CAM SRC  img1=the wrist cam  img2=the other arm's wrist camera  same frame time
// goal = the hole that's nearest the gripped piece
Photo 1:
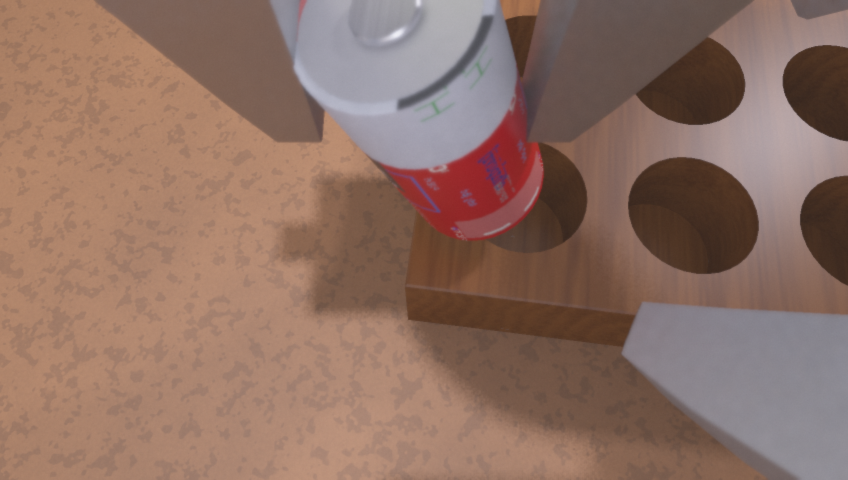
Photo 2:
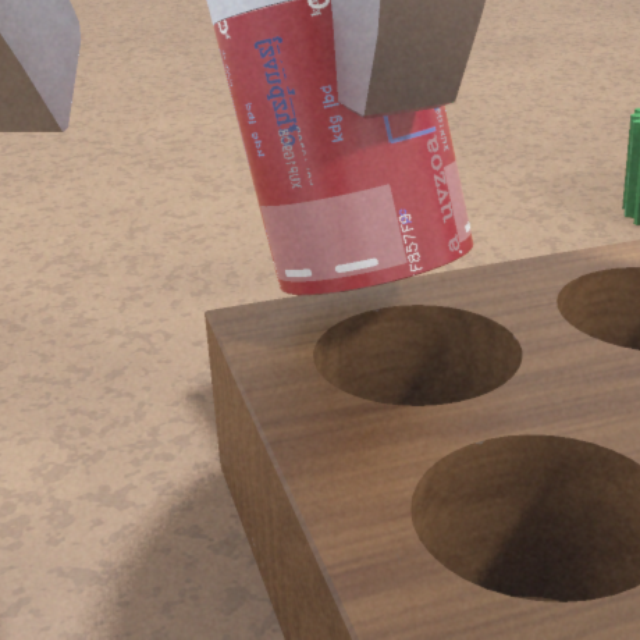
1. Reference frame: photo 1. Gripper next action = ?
Tilt the gripped piece's top 15 deg to the right and 9 deg away from the viewer, pivoting on its tip. Shift the gripped piece 0.0099 m to the right and 0.0032 m away from the viewer. Then guide it straight in.
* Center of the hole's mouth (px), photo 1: (523, 193)
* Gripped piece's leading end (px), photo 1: (476, 177)
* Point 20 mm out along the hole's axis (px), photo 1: (541, 142)
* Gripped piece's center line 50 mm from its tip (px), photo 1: (386, 14)
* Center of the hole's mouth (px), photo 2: (417, 350)
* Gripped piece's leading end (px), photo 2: (377, 267)
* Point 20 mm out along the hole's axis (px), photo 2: (417, 202)
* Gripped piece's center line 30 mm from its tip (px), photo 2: (324, 37)
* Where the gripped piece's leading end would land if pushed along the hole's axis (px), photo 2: (378, 318)
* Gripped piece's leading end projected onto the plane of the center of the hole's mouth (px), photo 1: (473, 195)
